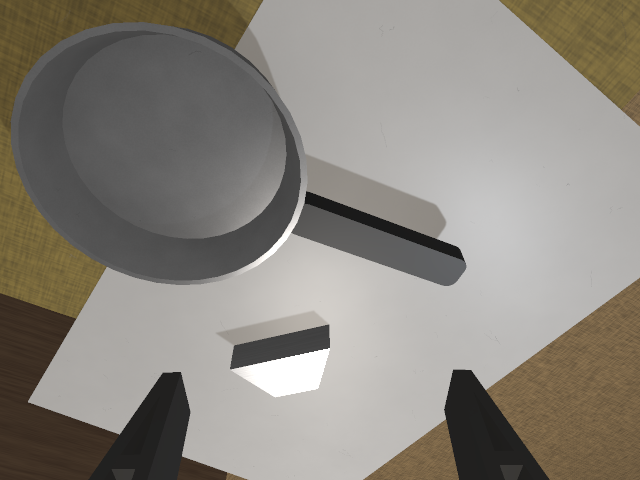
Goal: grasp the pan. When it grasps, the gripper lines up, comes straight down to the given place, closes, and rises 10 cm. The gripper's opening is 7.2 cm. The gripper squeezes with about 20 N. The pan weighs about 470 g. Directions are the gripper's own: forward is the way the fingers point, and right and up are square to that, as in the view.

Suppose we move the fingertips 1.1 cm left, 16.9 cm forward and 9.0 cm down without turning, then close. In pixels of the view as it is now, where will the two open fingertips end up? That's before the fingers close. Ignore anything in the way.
(243, 267) and (354, 266)

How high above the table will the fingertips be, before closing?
1.4 cm

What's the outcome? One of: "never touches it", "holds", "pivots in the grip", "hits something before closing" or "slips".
hits something before closing
